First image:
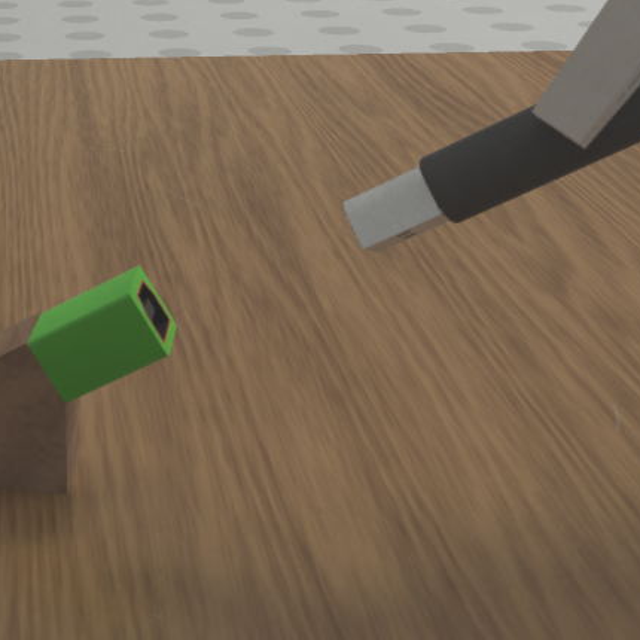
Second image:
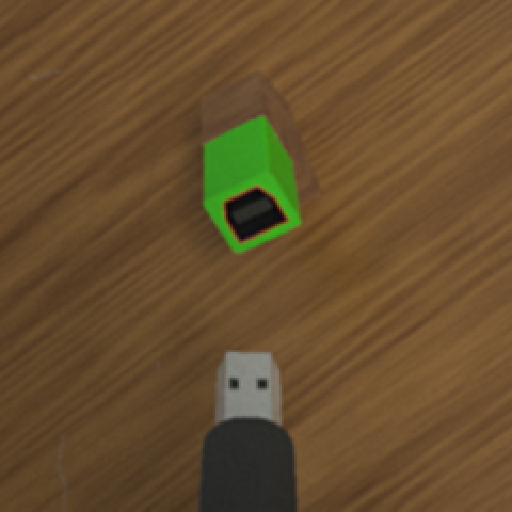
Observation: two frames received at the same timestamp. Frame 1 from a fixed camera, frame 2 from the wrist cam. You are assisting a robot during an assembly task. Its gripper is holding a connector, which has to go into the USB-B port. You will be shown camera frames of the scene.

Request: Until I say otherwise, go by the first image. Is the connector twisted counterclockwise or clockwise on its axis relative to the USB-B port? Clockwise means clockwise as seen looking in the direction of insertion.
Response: clockwise
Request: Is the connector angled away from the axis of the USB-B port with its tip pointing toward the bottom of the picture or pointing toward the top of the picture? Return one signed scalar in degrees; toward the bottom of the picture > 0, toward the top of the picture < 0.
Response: -0.8
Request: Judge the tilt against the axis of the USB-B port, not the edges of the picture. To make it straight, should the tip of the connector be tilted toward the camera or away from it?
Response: The tip should be tilted 2.5° toward the camera.
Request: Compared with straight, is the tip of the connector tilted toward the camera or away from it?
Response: The tip is tilted 2.5° away from the camera.
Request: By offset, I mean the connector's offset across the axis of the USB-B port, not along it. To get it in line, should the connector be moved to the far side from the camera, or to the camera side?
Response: To the far side from the camera, 2.3 mm.
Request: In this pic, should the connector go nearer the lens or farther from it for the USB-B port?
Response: Farther
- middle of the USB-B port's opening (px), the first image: (153,309)
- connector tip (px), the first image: (357,228)
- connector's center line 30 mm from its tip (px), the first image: (563,134)
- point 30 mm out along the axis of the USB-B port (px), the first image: (332,223)
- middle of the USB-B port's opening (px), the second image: (252,213)
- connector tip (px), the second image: (248,373)
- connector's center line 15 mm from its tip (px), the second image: (248,466)
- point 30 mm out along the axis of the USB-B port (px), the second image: (261,341)
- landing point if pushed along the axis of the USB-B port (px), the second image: (240,226)
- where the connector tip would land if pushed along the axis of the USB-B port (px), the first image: (155,324)
